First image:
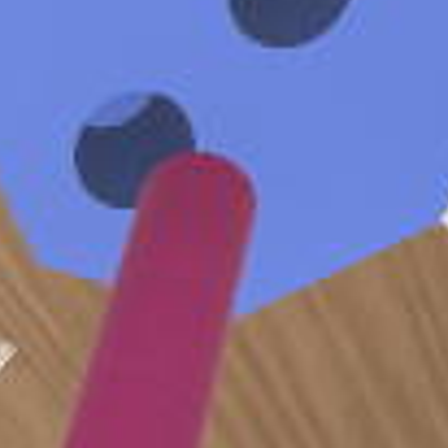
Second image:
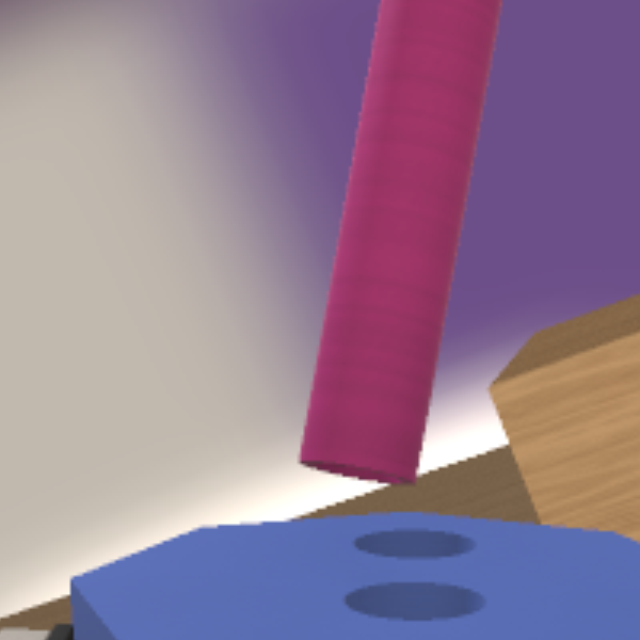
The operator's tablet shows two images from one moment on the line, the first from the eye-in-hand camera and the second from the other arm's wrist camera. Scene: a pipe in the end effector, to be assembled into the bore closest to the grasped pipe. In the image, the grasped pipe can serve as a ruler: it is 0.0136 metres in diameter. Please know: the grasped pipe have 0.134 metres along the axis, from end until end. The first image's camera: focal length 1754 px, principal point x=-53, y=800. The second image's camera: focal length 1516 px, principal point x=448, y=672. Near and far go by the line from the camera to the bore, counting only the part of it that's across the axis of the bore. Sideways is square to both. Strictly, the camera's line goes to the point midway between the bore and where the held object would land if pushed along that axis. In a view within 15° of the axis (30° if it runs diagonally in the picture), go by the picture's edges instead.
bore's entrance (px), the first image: x=134, y=151
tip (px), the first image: x=198, y=205
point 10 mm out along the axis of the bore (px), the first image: x=148, y=188
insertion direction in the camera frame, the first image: [-0.08, -0.69, 0.72]
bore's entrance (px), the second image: x=414, y=543
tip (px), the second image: x=357, y=473
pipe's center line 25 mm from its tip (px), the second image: x=395, y=256
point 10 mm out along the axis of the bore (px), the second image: x=415, y=458
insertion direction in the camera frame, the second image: [-0.02, 0.95, 0.31]
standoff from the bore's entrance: 9 mm
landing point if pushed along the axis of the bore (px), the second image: x=357, y=546
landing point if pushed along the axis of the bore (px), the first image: x=185, y=173
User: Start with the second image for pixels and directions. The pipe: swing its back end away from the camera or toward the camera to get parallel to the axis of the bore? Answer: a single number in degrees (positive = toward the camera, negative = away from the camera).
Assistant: 17
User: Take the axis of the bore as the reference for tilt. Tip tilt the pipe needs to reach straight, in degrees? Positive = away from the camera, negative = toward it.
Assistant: +17°
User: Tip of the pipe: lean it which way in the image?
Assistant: Right
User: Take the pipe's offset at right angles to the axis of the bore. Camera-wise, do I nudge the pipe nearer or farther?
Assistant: farther
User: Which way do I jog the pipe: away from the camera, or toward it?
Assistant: away
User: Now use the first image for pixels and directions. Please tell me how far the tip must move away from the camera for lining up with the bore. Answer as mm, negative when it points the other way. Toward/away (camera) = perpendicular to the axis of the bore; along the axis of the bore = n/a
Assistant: -5
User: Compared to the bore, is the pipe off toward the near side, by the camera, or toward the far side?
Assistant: Toward the far side, 5 mm.
